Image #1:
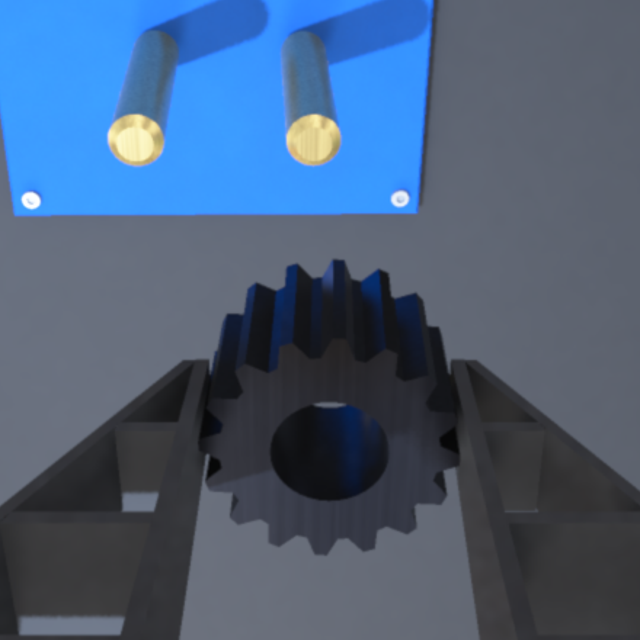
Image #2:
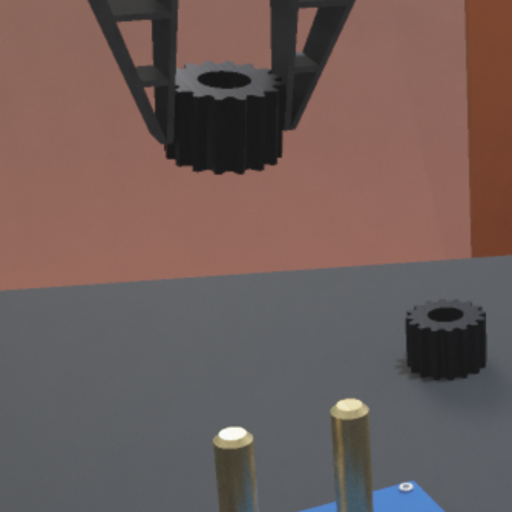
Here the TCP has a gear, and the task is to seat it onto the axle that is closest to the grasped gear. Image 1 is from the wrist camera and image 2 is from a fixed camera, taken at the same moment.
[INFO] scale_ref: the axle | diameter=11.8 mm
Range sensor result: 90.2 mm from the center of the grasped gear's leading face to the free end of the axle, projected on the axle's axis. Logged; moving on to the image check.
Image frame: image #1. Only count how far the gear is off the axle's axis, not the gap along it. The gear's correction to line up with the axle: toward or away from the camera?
Away

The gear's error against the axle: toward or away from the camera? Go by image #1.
Toward

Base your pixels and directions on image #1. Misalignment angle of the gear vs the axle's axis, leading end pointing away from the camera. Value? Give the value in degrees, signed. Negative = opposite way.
4

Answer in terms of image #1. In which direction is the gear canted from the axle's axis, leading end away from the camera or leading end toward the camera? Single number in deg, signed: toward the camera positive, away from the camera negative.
-4

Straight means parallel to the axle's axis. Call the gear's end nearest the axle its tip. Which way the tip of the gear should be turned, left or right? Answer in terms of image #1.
It should be turned to the left.

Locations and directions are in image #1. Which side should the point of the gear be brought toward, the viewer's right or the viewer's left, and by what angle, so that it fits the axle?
The viewer's left, 3°
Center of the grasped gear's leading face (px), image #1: (329, 363)
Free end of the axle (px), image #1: (314, 144)
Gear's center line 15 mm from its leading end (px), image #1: (329, 422)
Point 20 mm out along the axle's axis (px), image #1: (319, 184)
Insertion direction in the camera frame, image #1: [-0.06, -0.52, 0.85]
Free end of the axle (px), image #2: (232, 433)
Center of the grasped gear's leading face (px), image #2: (223, 153)
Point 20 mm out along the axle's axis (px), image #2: (227, 373)
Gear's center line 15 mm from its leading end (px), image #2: (224, 102)
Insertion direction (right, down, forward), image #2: [-0.02, 0.92, 0.40]
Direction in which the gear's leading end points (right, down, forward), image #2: [-0.11, 0.90, 0.42]
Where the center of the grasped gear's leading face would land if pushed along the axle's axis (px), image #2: (246, 439)
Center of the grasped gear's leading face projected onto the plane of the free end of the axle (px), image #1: (303, 120)
